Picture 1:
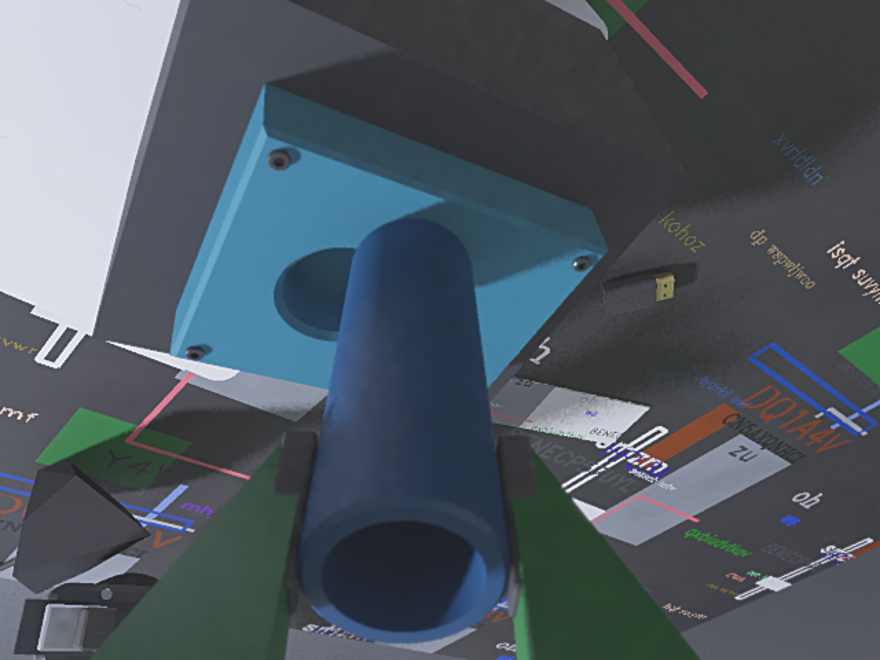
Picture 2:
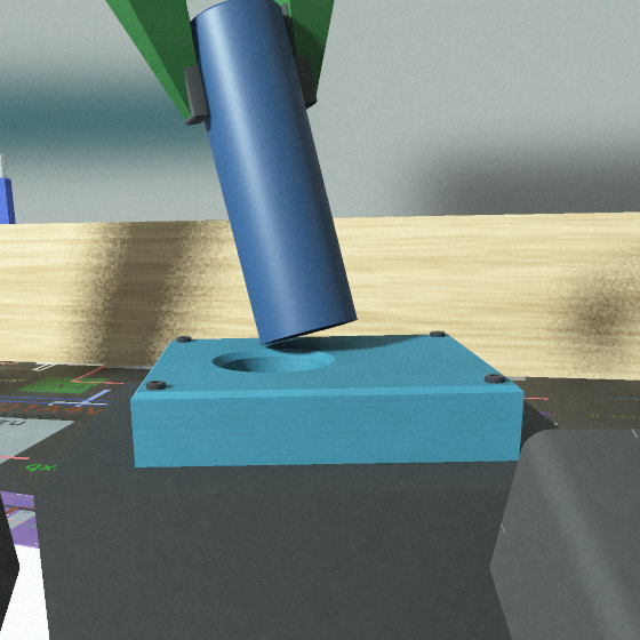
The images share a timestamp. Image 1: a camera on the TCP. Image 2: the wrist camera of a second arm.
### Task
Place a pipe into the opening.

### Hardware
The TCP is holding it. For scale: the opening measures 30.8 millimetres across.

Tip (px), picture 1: (411, 275)
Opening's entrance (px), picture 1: (342, 297)
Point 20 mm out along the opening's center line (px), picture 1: (345, 355)
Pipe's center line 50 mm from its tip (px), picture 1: (408, 395)
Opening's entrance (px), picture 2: (273, 359)
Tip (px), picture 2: (309, 332)
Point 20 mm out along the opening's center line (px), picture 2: (272, 288)
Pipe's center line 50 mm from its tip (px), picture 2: (268, 168)
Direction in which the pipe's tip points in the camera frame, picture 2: [0.25, 0.97, 0.08]
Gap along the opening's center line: 4.7 mm
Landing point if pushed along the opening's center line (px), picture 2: (309, 347)
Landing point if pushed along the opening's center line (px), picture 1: (409, 262)
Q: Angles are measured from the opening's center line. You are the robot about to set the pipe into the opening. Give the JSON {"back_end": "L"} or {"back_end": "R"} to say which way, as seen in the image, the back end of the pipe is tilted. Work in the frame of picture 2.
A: {"back_end": "L"}
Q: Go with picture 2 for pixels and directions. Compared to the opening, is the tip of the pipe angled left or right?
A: Right.
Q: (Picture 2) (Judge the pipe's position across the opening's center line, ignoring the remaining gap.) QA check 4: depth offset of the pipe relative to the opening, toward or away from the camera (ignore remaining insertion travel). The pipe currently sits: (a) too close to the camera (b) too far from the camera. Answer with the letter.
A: b
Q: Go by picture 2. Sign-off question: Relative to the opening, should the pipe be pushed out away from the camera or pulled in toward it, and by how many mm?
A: In toward the camera, 17.8 mm
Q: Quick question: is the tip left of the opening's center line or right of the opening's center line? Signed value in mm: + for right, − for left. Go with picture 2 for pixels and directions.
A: 10.5
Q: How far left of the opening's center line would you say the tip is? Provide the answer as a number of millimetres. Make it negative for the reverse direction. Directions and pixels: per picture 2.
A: -10.5
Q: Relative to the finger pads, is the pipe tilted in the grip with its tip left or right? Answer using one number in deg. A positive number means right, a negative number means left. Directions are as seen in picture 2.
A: 0
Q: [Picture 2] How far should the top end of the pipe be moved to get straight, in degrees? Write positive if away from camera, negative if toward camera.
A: -12°
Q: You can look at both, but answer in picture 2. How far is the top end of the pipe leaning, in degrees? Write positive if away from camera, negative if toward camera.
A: +12°
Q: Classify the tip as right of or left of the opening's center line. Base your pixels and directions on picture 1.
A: Right
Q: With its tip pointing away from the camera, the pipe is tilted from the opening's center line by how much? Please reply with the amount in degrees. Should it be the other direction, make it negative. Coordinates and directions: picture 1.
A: 17
